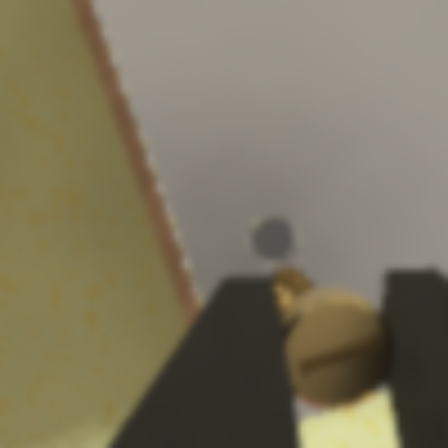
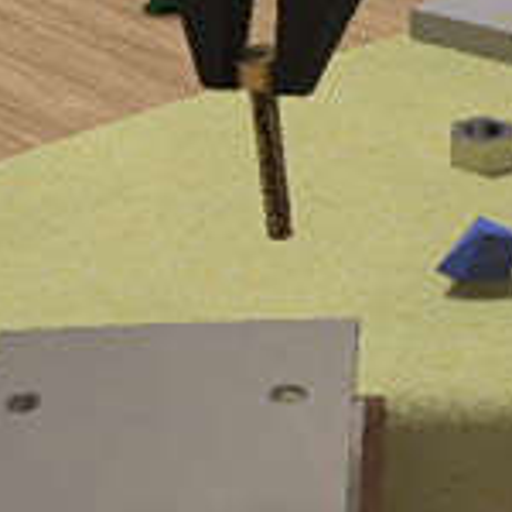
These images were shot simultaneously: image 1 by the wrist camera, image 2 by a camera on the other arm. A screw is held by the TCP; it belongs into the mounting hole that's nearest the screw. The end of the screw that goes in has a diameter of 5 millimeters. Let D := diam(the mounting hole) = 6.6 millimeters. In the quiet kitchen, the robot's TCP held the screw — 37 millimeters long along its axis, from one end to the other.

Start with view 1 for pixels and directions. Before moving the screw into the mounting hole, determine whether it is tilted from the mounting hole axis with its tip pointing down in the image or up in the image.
Down

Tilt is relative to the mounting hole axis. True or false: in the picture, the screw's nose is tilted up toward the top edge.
False

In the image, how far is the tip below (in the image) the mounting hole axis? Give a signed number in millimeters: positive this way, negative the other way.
0

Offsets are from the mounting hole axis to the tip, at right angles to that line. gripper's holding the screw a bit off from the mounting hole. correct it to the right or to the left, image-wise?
to the right

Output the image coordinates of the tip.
(287, 287)

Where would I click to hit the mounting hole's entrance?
(274, 240)

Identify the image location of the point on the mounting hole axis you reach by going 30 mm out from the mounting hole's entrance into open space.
(294, 276)

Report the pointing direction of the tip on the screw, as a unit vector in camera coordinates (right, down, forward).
[0.07, -0.05, 1.00]

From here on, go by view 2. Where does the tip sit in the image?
(280, 234)

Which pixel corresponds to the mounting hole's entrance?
(287, 394)

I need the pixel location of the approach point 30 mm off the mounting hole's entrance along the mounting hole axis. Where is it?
(275, 265)

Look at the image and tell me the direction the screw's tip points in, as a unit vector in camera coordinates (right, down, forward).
[0.05, 0.71, 0.70]

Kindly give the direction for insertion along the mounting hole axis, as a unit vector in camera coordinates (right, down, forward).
[0.02, 0.73, 0.68]

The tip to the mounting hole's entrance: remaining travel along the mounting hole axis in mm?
37 mm

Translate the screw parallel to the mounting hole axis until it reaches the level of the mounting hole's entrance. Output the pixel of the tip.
(294, 395)

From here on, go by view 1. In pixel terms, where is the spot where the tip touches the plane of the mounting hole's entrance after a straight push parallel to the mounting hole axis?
(264, 240)

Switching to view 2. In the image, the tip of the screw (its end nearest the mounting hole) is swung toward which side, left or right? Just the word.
right

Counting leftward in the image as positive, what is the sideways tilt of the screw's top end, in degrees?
2°
